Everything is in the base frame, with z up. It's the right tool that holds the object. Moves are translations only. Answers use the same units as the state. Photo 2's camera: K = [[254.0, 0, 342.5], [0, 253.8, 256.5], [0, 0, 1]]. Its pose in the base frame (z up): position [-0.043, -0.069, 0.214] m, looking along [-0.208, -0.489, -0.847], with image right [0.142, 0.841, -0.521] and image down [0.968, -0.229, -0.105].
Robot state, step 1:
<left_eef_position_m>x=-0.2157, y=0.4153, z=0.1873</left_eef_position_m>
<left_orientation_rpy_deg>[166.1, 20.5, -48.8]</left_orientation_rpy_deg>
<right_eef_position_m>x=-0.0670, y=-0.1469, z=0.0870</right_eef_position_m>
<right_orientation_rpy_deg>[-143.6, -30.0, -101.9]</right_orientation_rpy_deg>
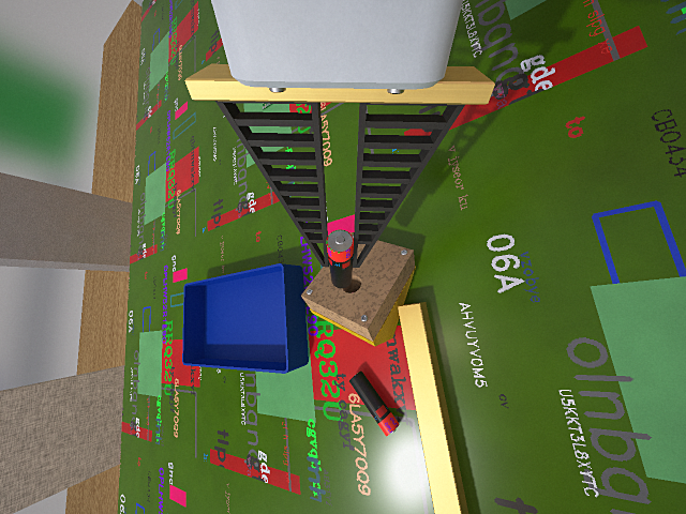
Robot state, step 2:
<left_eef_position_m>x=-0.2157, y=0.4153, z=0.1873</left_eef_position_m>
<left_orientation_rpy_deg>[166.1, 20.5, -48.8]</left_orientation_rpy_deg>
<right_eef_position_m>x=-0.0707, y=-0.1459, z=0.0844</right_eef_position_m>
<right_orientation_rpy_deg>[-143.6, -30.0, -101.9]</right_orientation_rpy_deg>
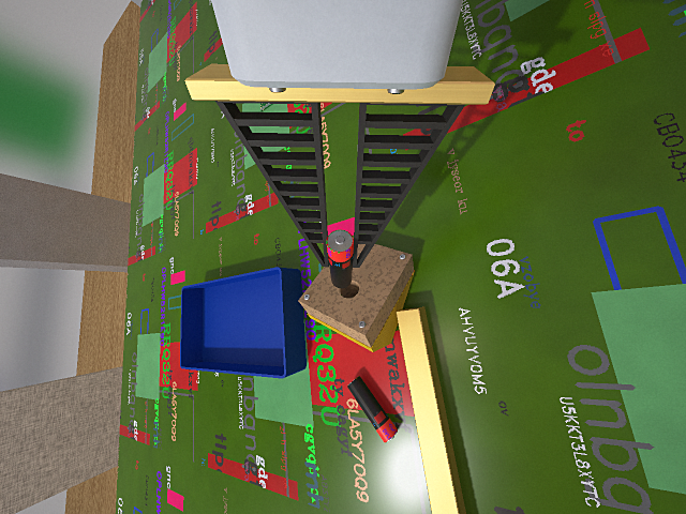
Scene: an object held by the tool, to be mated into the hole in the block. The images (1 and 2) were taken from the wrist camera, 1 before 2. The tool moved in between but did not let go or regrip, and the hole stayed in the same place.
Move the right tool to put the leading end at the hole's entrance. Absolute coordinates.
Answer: x=-0.0646, y=-0.1517, z=0.0653
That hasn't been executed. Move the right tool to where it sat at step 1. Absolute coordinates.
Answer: x=-0.0670, y=-0.1469, z=0.0870
